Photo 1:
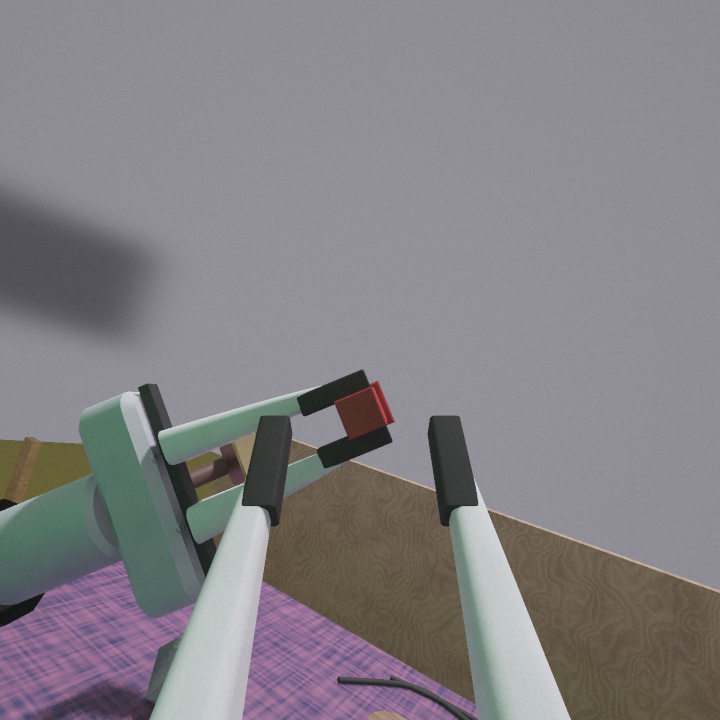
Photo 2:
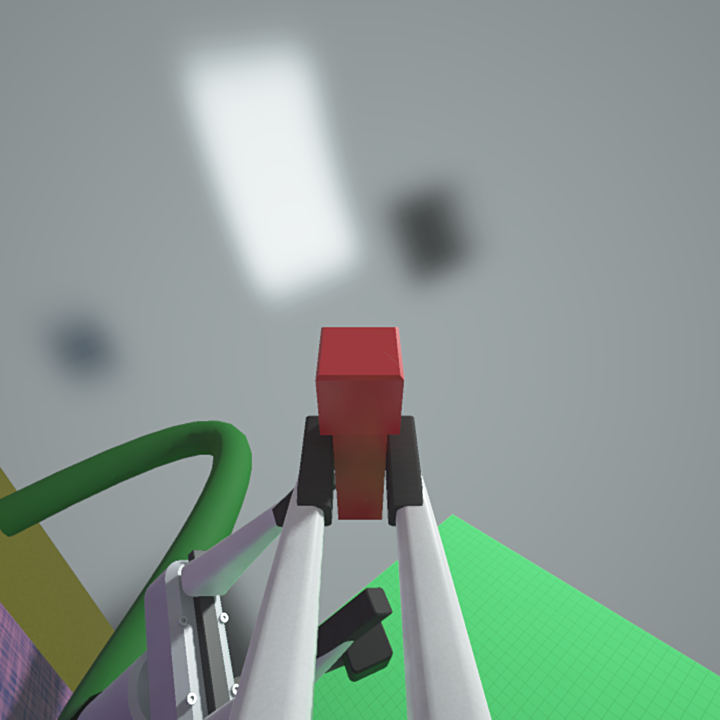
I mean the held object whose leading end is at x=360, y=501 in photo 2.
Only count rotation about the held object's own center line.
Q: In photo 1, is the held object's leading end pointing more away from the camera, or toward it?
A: Toward
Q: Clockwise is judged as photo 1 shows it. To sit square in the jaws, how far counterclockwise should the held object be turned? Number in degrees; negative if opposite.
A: 0
